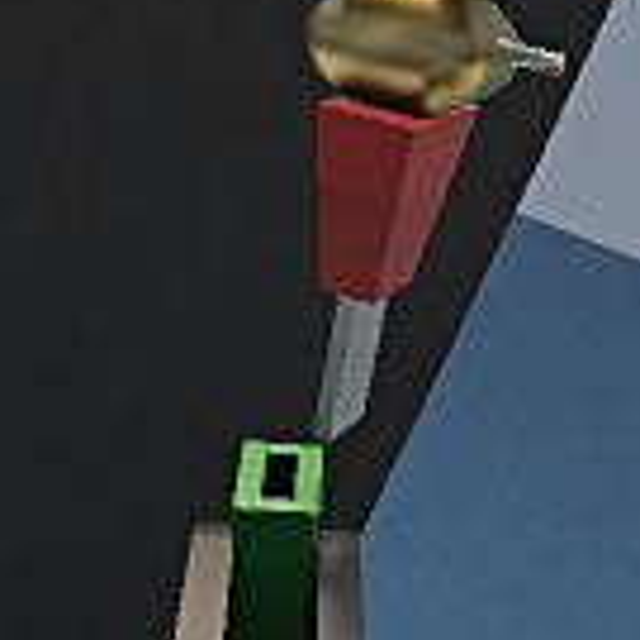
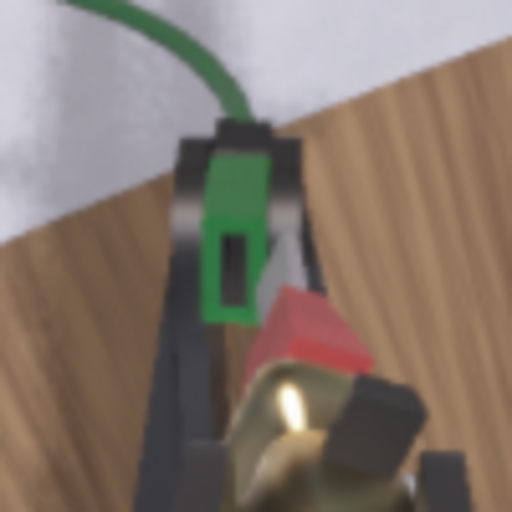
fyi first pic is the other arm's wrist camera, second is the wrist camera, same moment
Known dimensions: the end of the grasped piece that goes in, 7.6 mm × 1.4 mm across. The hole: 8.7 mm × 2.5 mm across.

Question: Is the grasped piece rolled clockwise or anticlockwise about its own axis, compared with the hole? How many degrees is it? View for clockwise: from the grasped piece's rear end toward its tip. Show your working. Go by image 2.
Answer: Across its tip, its midline runs from (269, 259) to (282, 263)
Matched to the hole, that would run from (268, 261) to (282, 261)
So it's rolled about 21° clockwise
Answer: clockwise, 21°

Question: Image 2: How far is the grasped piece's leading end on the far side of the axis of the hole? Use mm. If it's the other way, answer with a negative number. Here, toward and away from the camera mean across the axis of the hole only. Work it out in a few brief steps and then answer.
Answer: Image 2: tip at (275, 261), hole at (233, 270)
Image 1: tip at (337, 426), hole at (280, 475)
Let g be the gap along the axis, d the offset away from image 2's camera, and s the offset to the right in image 2
s ≈ 4.1 mm
In image 2 it looks -1.4 mm out along the axis: 0.51 g + 0.86 d - 0.02 s = -1.4
In image 1 it looks 4.2 mm out along the axis: 0.91 g - 0.41 d - 0.04 s = 4.2
Solving: g = 3.2 mm, d = -3.5 mm
Answer: -3.5

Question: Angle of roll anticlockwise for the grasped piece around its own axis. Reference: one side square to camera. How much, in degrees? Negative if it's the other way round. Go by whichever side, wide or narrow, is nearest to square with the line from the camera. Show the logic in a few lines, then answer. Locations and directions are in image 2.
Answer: Across its tip, its midline runs from (269, 259) to (282, 263)
Square to the camera, that would run from (268, 262) to (282, 260)
So it's rolled about 30° clockwise
Answer: -30
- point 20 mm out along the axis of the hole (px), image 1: (292, 232)
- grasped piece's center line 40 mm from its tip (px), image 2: (317, 510)
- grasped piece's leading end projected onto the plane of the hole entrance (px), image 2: (276, 245)
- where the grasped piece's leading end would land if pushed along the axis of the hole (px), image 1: (335, 463)

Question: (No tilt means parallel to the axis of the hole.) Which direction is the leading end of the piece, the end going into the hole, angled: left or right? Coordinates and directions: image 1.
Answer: left

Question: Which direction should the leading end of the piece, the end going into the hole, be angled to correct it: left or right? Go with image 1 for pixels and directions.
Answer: right
